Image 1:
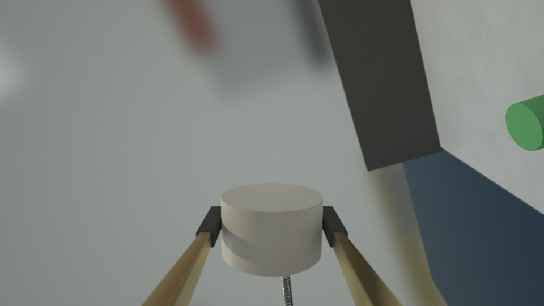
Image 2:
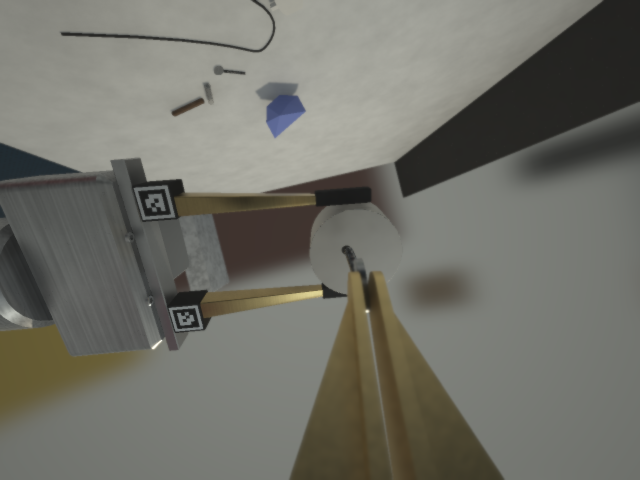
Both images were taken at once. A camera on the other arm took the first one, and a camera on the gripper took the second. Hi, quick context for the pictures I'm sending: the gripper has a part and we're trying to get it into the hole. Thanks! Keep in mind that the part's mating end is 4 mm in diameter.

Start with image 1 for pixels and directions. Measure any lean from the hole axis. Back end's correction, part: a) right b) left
b

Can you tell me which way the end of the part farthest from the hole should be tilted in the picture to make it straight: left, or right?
Left

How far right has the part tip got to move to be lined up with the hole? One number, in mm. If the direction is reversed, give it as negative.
-3.7

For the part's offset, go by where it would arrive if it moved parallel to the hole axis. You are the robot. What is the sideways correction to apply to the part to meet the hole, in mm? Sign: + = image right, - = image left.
-3.7 mm
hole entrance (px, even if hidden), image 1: [277, 253]
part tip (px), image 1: [285, 275]
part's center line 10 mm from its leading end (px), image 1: [287, 295]
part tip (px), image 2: [348, 251]
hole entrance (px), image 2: [346, 250]
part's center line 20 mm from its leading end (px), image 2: [354, 265]
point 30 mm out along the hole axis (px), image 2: [353, 279]
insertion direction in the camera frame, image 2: [0.00, -0.34, 0.94]
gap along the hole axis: 10.4 mm
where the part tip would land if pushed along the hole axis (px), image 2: [346, 242]
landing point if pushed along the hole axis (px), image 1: [286, 253]

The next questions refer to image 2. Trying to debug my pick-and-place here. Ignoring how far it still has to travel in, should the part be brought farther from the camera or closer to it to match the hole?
Farther

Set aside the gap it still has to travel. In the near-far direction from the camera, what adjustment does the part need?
Move it farther from the camera.
